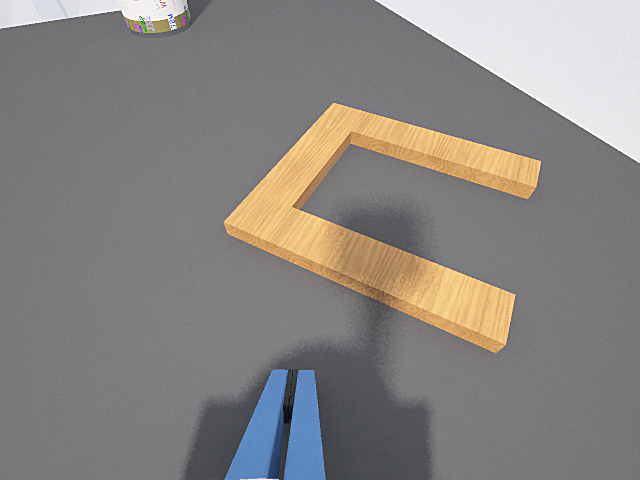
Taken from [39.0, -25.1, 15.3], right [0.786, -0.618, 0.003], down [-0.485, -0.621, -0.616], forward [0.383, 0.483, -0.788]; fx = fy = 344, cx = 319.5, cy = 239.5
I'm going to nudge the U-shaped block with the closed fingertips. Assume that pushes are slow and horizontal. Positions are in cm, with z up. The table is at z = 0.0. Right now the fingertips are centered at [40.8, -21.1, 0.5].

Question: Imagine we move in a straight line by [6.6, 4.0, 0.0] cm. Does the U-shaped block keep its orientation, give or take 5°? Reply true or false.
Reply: true
